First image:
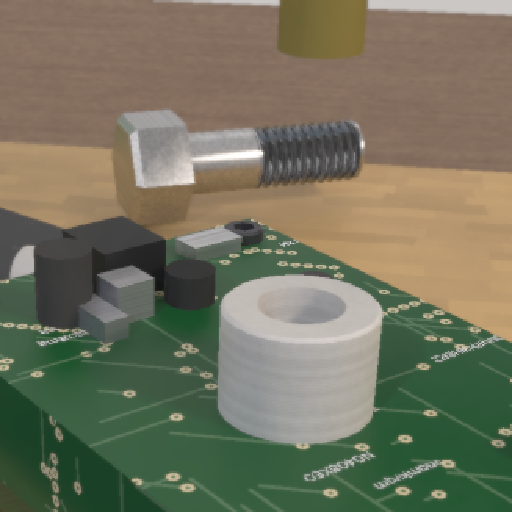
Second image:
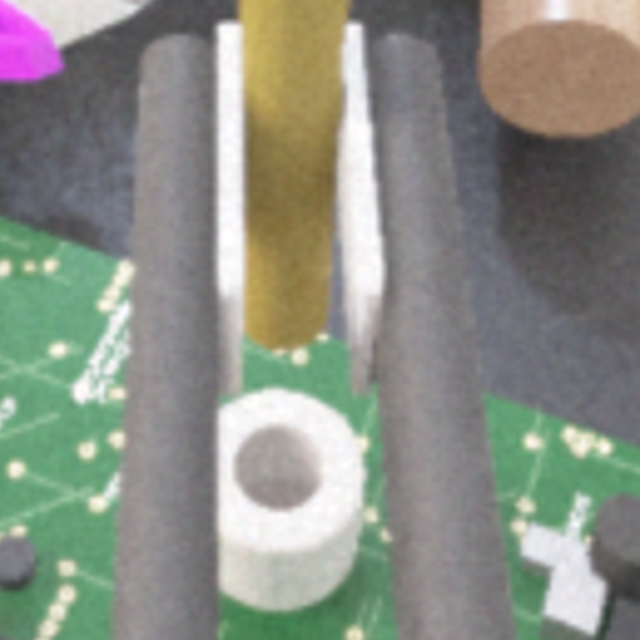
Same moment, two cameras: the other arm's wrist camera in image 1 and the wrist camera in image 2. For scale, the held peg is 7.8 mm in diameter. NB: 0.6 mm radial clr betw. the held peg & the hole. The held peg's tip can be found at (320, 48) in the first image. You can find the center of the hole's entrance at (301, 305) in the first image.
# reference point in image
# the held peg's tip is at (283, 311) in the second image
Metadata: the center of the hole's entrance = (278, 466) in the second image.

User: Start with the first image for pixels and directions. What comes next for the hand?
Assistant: It's lined up and straight, so push it straight in.
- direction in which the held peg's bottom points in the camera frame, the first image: [0.00, 0.87, 0.50]
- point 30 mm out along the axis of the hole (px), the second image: (285, 277)
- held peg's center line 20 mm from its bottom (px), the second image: (288, 162)
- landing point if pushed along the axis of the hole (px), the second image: (277, 468)
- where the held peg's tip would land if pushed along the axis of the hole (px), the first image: (303, 304)
